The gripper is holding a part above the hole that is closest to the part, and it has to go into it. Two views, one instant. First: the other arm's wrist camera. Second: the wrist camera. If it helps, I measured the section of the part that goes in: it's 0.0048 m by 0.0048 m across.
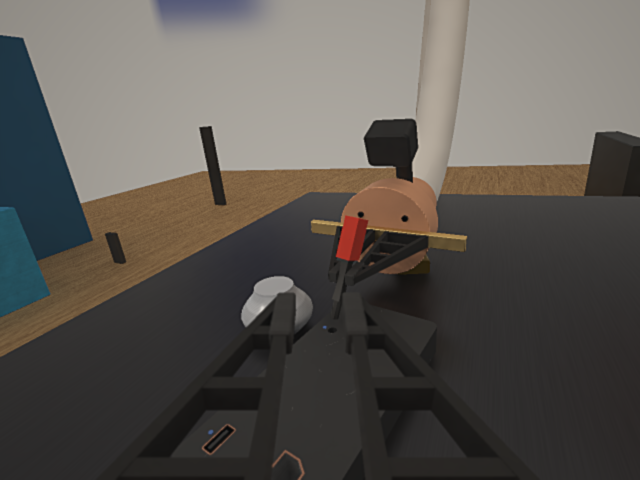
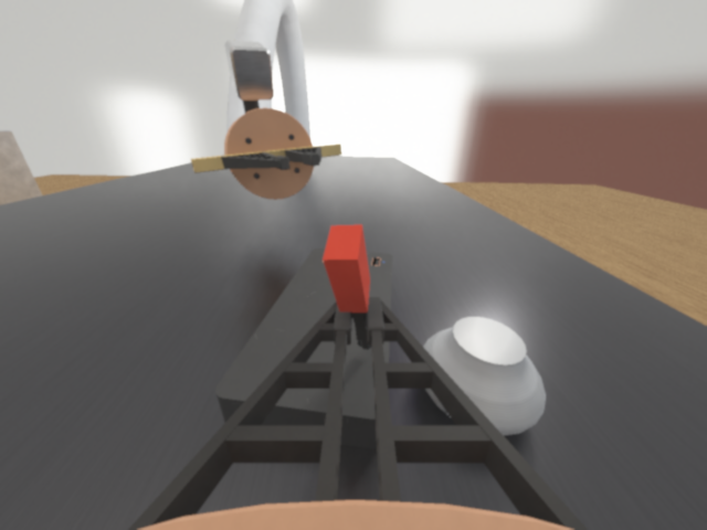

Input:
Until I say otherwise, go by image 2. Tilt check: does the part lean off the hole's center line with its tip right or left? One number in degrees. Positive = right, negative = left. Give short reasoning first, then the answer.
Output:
Tip at (366, 344)
50 mm back along its center line: (350, 270)
If it were straight, that would be at (372, 236)
The difference has a component of 19.2 px left
At about 3.08 px/mm, that's 19.2 / 3.08 = 6.2 mm
Its top leans asin(6.2 / 50) = 7° that way, so its tip points right
Final answer: +7
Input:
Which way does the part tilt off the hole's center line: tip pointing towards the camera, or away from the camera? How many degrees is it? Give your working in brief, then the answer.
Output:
If it were straight, the part would be seen about 46° from end-on
It's seen about 25° from end-on
Its top leans 46 - 25 = 21° towards the camera, so its tip points away from the camera
Final answer: Away, 21 degrees
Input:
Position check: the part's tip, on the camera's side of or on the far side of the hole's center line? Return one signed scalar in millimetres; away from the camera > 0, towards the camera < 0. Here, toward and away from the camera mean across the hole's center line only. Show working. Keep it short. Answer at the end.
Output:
Image 2: tip at (366, 344), hole at (363, 342)
Image 1: tip at (334, 318), hole at (332, 330)
Let g be the gap along the axis, d the offset away from image 2's camera, and s the offset to the right in image 2
s ≈ 1.6 mm
In image 2 it looks -0.7 mm out along the axis: 0.73 g + 0.69 d - 0.01 s = -0.7
In image 1 it looks 6.9 mm out along the axis: 0.81 g - 0.49 d + 0.31 s = 6.9
Solving: g = 4.5 mm, d = -5.7 mm
Final answer: -5.7
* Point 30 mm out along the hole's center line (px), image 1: (328, 285)
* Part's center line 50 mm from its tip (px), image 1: (352, 237)
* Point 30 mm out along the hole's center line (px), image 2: (365, 287)
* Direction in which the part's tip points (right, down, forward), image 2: [0.12, 0.68, 0.72]
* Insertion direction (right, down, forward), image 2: [-0.03, 0.90, 0.43]
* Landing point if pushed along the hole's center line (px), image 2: (366, 352)
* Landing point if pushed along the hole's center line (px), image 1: (334, 324)
